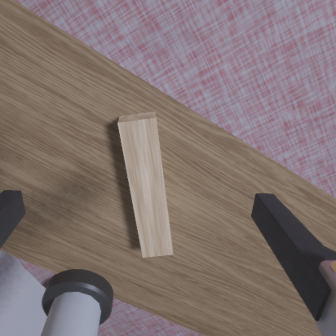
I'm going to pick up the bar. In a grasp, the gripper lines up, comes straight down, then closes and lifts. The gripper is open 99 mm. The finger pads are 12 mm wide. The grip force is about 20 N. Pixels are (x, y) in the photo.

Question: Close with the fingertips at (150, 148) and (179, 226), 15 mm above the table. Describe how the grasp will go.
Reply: A finger hits the bar on the way in.
